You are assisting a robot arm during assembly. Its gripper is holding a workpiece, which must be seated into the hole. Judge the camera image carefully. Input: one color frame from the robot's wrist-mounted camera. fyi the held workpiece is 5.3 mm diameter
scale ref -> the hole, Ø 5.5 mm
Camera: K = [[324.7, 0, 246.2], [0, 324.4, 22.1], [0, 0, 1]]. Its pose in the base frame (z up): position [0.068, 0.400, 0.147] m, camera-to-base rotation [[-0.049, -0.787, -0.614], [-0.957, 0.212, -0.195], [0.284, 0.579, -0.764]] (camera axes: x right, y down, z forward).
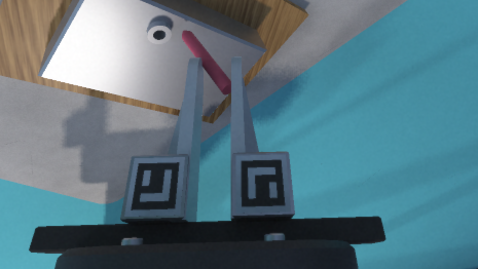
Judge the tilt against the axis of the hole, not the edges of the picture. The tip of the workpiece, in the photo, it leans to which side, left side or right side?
left
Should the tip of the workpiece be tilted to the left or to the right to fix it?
The tip should be tilted to the right.
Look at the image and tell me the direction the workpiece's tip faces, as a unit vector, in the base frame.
[0.05, 0.29, -0.96]
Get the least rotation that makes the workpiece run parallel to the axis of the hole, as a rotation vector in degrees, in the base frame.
[-17, 3, 0]
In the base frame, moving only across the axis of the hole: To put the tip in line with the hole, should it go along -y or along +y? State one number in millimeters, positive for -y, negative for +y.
-10.8
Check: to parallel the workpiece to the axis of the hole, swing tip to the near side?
no
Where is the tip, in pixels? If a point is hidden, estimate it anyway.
(184, 31)
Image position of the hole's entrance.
(159, 35)
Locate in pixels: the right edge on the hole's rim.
(165, 33)
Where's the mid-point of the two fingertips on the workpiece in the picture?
(217, 61)
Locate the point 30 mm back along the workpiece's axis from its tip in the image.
(216, 74)
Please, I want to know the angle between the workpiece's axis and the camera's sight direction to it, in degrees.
43.8 degrees
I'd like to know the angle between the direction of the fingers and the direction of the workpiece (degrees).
34.2 degrees
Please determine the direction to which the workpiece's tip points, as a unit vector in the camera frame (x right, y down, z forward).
[-0.55, -0.53, 0.65]
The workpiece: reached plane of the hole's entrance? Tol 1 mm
yes
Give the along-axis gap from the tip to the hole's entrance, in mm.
0.9 mm
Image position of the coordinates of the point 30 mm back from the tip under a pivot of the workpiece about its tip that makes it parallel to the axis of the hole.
(195, 79)
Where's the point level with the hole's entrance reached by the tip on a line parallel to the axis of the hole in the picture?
(183, 30)
